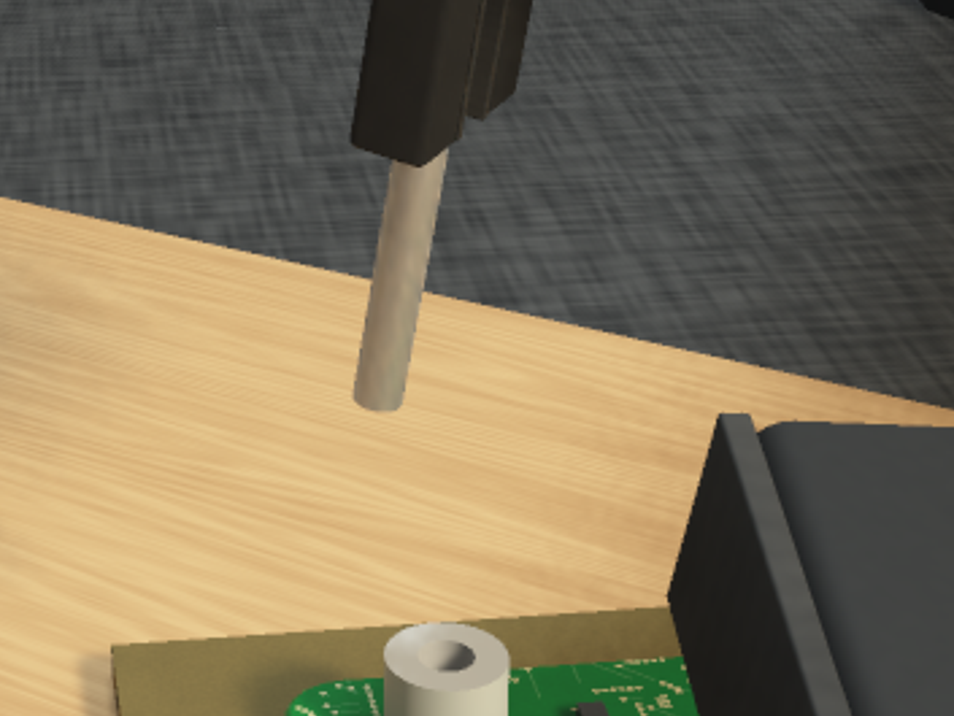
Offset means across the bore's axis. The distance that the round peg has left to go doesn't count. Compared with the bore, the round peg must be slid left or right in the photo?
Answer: Right

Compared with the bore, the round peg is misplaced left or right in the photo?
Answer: Left

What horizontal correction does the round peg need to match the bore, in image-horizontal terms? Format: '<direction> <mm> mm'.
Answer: right 10 mm

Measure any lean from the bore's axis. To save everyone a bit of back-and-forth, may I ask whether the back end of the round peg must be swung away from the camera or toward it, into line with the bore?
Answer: Away

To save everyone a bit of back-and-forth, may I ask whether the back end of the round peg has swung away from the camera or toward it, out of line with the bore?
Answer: Toward

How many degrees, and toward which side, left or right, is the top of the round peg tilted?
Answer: 8 degrees, right

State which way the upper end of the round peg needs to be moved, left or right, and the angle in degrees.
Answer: Left, 8 degrees

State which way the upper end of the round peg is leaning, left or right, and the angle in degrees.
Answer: Right, 8 degrees

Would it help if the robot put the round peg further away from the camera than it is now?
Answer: No

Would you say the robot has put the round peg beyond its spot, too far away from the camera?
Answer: Yes
